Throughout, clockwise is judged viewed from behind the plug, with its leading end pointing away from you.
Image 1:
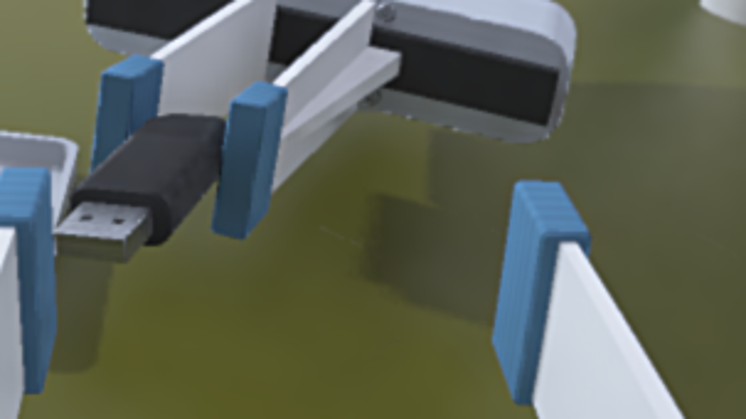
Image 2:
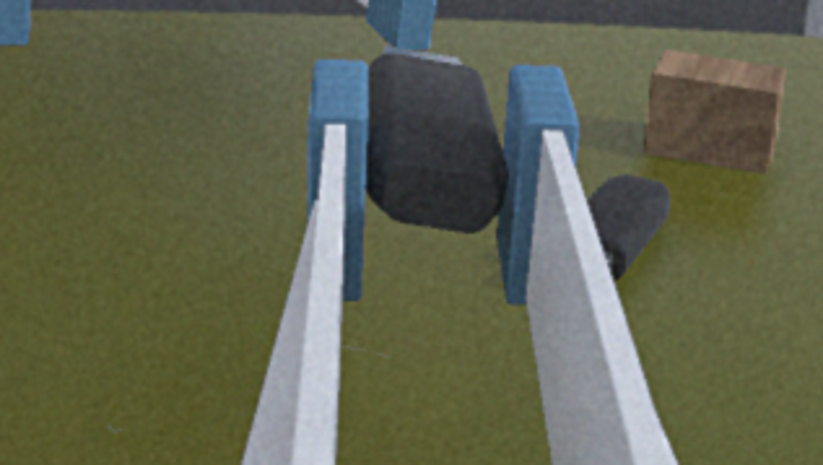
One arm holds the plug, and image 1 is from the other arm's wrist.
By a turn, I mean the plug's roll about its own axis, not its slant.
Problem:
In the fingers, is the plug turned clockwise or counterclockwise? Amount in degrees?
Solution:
clockwise, 8.7°
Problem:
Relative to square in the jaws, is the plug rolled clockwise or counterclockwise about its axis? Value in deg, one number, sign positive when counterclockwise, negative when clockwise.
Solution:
-8.7
